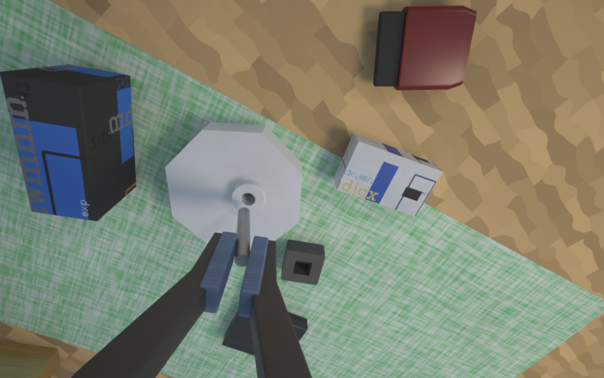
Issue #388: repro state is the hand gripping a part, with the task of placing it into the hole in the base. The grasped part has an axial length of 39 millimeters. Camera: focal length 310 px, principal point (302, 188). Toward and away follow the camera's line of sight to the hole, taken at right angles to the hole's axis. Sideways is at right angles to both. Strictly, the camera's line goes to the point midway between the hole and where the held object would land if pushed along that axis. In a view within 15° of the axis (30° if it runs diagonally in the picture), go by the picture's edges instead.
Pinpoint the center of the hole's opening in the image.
(248, 199)

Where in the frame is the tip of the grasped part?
(244, 212)

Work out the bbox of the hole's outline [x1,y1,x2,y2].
[241, 193, 255, 205]

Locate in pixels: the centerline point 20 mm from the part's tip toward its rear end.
(243, 234)

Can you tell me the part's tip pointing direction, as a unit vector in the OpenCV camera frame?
[-0.15, -0.44, 0.89]

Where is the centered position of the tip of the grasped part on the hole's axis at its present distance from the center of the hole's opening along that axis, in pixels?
(245, 206)

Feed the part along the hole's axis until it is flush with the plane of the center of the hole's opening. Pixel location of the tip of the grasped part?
(246, 205)

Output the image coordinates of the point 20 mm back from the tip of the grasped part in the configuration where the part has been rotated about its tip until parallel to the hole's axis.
(236, 234)

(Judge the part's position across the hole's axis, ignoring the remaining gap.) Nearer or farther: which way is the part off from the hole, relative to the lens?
Farther

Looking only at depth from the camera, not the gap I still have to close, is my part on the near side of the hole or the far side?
It's on the far side.
